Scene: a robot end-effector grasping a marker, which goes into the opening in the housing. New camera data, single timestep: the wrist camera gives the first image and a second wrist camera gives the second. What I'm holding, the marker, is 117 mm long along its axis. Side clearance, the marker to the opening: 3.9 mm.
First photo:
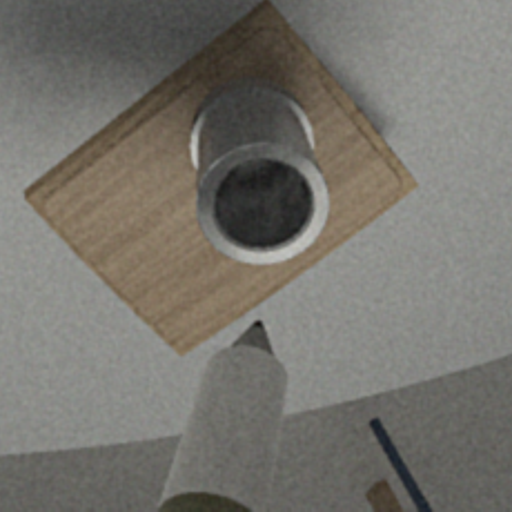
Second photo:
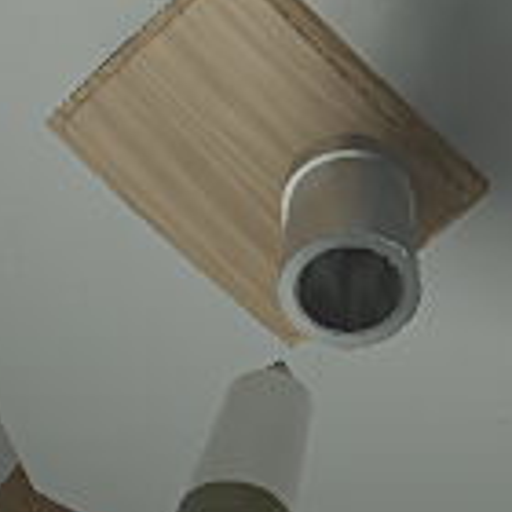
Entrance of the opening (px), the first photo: (263, 206)
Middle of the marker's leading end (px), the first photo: (259, 322)
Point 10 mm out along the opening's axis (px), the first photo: (266, 223)
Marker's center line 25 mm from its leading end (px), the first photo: (241, 394)
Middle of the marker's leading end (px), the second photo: (280, 363)
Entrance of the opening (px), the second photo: (349, 292)
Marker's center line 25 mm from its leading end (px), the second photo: (264, 420)
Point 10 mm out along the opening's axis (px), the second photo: (349, 315)
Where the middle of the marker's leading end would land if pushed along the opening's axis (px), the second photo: (289, 285)
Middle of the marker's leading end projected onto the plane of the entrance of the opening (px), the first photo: (250, 254)
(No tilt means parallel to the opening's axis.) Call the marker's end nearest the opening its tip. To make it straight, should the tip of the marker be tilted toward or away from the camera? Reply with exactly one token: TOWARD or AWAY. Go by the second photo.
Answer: TOWARD
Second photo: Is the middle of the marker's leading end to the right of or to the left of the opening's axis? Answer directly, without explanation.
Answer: Left
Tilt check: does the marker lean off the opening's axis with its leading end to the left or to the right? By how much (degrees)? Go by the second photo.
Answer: 3 degrees right
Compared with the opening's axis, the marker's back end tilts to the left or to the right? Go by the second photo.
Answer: Left
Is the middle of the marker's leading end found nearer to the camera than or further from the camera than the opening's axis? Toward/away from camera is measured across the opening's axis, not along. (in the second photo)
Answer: Nearer
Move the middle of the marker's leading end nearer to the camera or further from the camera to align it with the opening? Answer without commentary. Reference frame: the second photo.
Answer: Further
